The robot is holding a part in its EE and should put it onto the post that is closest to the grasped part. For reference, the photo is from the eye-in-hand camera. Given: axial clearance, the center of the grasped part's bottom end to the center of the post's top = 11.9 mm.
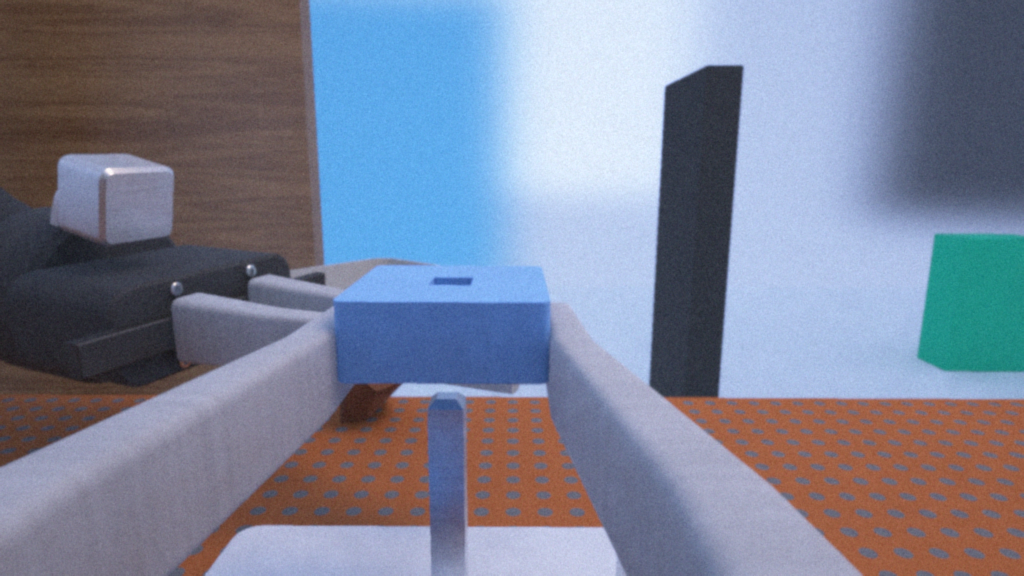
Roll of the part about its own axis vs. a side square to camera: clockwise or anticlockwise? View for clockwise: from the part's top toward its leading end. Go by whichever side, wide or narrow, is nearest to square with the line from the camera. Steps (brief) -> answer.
Across its leading end, its midline runs from (361, 351) to (544, 352)
Square to the camera, that would run from (359, 354) to (543, 349)
So it's rolled about 6° clockwise
Answer: Clockwise

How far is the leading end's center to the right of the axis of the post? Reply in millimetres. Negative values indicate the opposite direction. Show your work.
Leading end at (452, 352), post at (447, 395)
Gap along the axis ≈ 11.9 mm
Pushed straight on, it lands at (453, 401)
Its miss has a component of 6.3 px to the right
Scale that way ≈ 4.3 px/mm
Offset = 6.3 / 4.3 = 1.5 mm
Answer: 1.5

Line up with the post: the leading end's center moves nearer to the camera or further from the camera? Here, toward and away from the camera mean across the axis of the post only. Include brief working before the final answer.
Leading end at (452, 352), post at (447, 395)
Gap along the axis ≈ 11.9 mm
Pushed straight on, it lands at (453, 401)
Its miss has a component of 6.1 px nearer to the camera
Scale that way ≈ 1.6 px/mm
Offset = 6.1 / 1.6 = 3.8 mm
Answer: Further

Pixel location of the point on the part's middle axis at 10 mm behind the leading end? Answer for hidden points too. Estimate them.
(452, 309)

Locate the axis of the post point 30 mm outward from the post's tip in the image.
(444, 270)

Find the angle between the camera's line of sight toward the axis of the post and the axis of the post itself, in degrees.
69

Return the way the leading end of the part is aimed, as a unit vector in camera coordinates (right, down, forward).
[0.00, 0.98, 0.20]

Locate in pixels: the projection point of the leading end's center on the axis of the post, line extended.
(446, 347)
